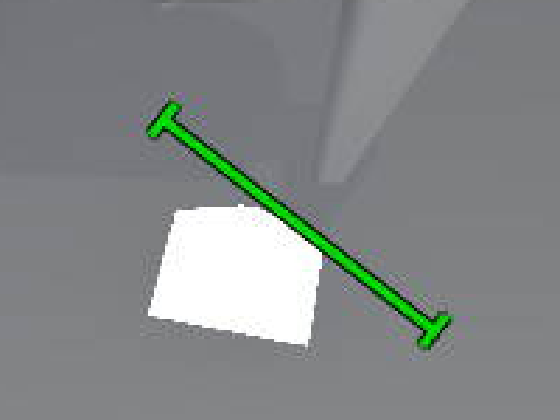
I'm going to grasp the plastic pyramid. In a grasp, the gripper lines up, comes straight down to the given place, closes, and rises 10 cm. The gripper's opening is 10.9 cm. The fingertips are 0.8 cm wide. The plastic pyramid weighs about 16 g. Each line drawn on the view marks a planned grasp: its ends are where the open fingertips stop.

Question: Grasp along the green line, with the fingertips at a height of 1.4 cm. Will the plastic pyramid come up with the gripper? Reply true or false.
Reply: false
